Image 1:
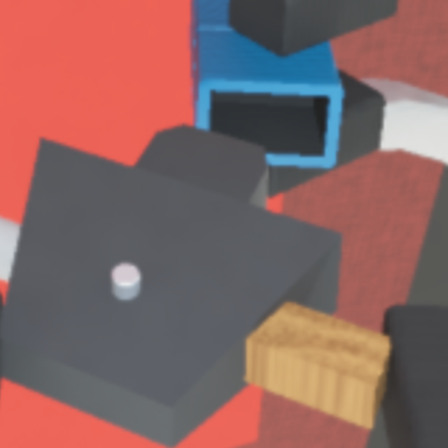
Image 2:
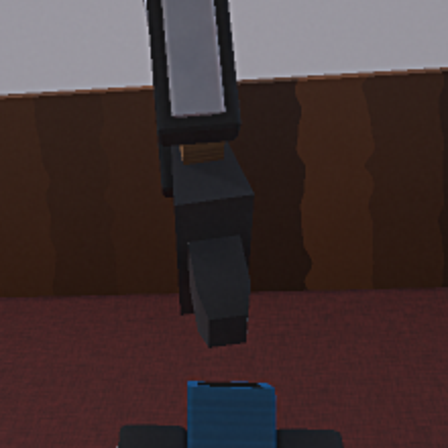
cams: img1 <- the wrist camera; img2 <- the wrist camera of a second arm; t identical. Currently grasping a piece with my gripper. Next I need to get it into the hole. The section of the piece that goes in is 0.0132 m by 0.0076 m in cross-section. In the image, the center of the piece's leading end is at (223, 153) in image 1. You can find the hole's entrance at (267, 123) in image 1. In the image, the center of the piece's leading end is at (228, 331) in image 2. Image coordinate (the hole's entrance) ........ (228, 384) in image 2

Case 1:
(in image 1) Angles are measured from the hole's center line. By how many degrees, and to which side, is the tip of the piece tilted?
25° to the right

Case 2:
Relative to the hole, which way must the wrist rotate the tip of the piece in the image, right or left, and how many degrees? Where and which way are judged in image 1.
Left, 25 degrees

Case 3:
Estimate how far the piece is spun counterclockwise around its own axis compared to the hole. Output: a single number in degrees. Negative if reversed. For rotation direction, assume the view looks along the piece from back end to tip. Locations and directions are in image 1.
1

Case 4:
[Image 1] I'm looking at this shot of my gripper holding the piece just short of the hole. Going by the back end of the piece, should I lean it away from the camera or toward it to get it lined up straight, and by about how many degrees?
Toward the camera, 6°

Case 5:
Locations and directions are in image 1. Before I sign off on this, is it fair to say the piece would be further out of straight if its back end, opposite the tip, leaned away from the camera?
Yes

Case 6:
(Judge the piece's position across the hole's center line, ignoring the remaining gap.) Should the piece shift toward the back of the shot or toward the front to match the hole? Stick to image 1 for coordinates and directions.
Toward the back

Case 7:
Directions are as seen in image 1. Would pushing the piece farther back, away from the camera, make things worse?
No

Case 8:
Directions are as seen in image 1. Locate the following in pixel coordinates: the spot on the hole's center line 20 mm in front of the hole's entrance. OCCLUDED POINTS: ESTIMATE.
(283, 227)

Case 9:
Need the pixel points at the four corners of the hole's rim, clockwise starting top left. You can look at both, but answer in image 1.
(210, 90), (330, 96), (324, 157), (206, 151)

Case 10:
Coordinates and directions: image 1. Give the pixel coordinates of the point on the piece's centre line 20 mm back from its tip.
(150, 276)

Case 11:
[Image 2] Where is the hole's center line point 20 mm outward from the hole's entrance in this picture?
(227, 235)

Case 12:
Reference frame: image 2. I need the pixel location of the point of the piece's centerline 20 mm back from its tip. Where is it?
(204, 212)

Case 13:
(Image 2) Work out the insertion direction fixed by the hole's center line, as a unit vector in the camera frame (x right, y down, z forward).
[-0.02, 0.97, -0.23]

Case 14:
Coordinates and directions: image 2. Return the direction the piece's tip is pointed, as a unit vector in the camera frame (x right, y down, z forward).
[0.12, 0.79, -0.61]

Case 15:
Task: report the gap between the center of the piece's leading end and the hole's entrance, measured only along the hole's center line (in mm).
7.0 mm

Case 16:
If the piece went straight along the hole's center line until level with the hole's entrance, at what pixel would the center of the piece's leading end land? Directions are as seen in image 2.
(228, 382)

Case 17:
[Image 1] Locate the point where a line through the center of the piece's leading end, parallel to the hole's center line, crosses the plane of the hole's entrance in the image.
(220, 120)
